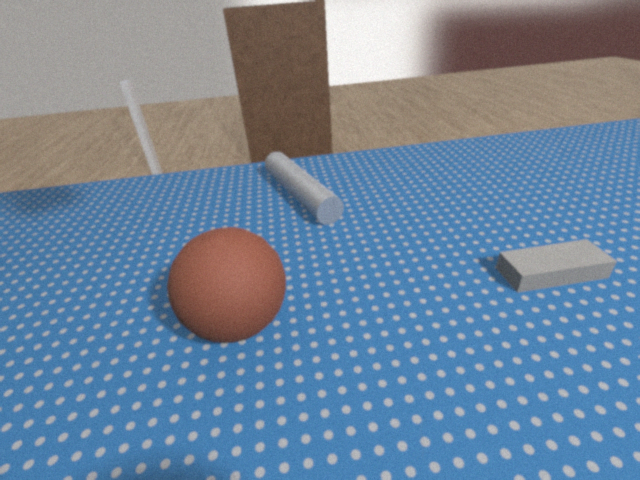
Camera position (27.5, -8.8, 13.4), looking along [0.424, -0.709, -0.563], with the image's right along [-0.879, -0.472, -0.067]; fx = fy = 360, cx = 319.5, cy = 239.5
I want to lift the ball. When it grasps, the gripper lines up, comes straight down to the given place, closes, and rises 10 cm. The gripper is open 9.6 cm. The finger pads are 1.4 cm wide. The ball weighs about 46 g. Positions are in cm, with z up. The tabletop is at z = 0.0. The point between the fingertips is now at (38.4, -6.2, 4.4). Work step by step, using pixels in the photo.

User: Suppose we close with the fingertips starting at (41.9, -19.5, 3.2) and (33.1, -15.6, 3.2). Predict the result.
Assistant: Open fingertips: (192, 233) and (289, 340)
Their height above the table: 3.2 cm
Way in: clear.
The fingers overlap it by 2.0 cm from their tips.
Width at the pads: 5.0 cm
Once gripped, the pads press on it about 10° from head-on.
Weight: about 46 g
Center of mass: (229, 284), 0.1 cm horizontally from the middle of where it's gripped
The pads can hold that.
Answer: It's held firmly, and lifts cleanly.
